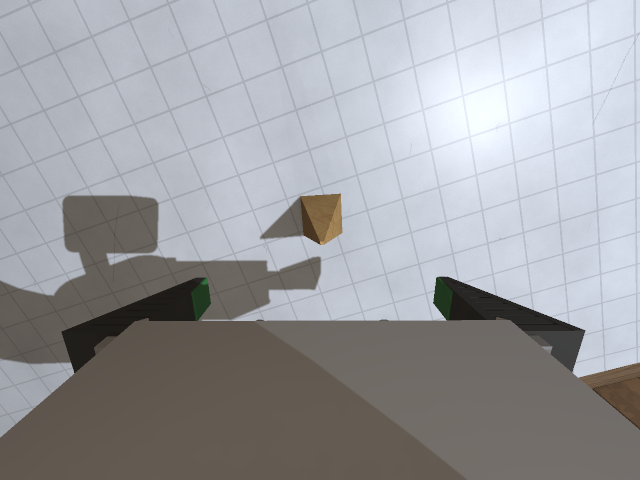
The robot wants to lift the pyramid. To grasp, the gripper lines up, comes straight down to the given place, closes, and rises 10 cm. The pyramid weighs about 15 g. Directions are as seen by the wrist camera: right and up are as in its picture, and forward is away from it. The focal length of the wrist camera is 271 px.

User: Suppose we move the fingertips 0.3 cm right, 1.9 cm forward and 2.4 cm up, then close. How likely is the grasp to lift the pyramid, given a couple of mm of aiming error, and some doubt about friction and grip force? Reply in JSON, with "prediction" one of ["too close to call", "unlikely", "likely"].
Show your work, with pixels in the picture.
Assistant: Open fingertips: (229, 239) and (424, 238)
Their height above the table: 7.1 cm
Way in: clear.
The fingers overlap it by 0.4 cm from their tips.
Width at the pads: 0.3 cm
Once gripped, the pads press on it about 10° from head-on.
Weight: about 15 g
Center of mass: (321, 220), 0.0 cm horizontally from the middle of where it's gripped
The pads can hold that.
Answer: {"prediction": "likely"}
